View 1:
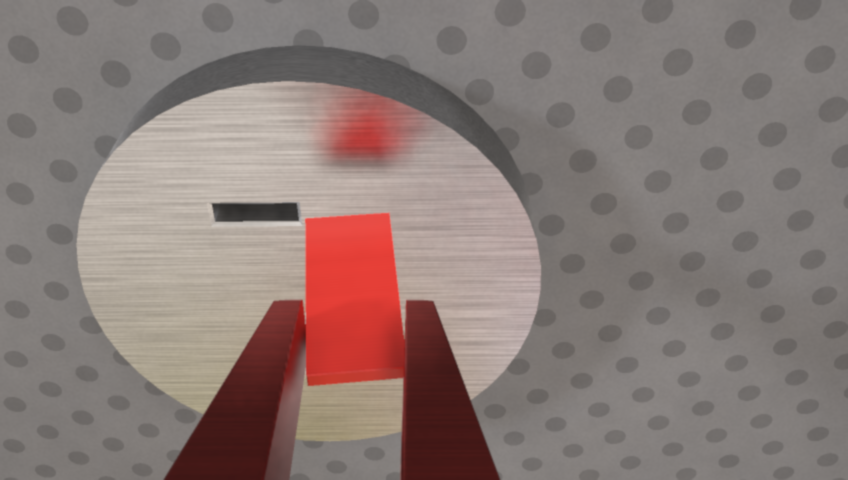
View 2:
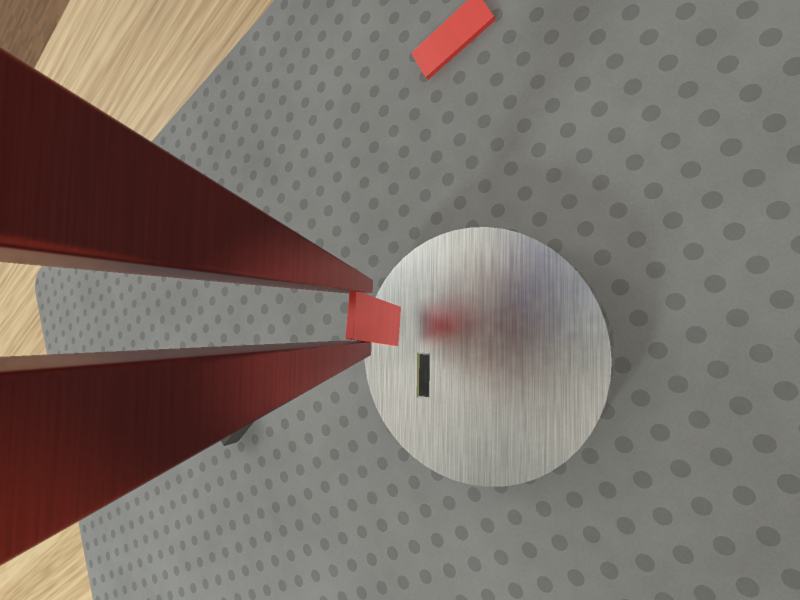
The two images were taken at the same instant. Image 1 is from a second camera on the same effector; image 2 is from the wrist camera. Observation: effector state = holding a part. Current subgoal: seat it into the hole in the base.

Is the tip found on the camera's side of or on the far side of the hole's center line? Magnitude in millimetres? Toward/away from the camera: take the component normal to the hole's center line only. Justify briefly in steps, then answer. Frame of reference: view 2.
View 2: tip at (396, 326), hole at (423, 375)
View 1: tip at (347, 220), hole at (255, 214)
Let g be the gap along the axis, d the offset away from view 2's camera, and s the offset downward in view 2
s ≈ -20.5 mm
In view 2 it looks 5.8 mm out along the axis: 0.46 g + 0.88 d + 0.11 s = 5.8
In view 1 it looks -3.6 mm out along the axis: 0.59 g - 0.71 d + 0.38 s = -3.6
Solving: g = 11.1 mm, d = 3.3 mm
Answer: Far side, 3.3 mm

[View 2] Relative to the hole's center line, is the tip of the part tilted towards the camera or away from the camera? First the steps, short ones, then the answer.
Tip at (396, 326)
30 mm back along its center line: (360, 317)
If it were straight, that would be at (351, 326)
The difference has a component of 9.5 px towards the camera
At about 2.49 px/mm, that's 9.5 / 2.49 = 3.8 mm
Its back end leans asin(3.8 / 30) = 7° that way, so its tip points away from the camera
Answer: Away

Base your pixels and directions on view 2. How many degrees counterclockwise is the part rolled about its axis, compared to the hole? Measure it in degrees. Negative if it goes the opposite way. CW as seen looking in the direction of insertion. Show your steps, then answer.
Across its tip, its midline runs from (395, 346) to (398, 306)
Matched to the hole, that would run from (395, 346) to (397, 306)
So it's rolled about 1° clockwise
Answer: -1

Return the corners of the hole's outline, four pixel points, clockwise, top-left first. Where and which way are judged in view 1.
(210, 205), (296, 205), (298, 223), (214, 223)

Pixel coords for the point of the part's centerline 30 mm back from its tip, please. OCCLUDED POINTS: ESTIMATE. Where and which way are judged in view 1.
(355, 345)

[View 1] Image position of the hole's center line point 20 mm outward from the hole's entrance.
(236, 277)

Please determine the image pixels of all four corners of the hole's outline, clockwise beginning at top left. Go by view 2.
(418, 354), (428, 354), (428, 397), (418, 396)

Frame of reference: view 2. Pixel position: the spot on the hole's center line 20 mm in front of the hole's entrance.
(398, 381)

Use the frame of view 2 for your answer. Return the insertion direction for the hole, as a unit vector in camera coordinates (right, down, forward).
[0.50, 0.05, 0.87]

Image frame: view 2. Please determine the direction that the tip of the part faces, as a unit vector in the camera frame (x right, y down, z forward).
[0.39, 0.15, 0.91]

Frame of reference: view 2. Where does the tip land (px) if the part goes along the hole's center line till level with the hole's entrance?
(410, 326)

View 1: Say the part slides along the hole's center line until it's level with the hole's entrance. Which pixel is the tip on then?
(352, 187)

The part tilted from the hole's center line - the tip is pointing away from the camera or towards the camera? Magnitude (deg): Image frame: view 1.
Towards, 5°

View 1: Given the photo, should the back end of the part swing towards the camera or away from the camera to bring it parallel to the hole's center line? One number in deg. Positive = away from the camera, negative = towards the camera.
-5
